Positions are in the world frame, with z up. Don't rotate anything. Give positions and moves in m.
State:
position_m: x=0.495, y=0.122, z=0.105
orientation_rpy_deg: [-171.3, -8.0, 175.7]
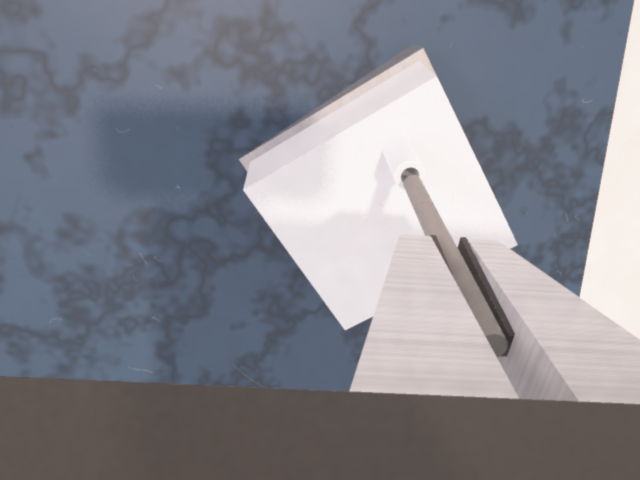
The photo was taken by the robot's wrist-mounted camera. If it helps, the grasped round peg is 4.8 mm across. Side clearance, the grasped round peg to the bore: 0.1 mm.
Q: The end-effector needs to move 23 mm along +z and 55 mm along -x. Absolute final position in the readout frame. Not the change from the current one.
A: x=0.440, y=0.122, z=0.128
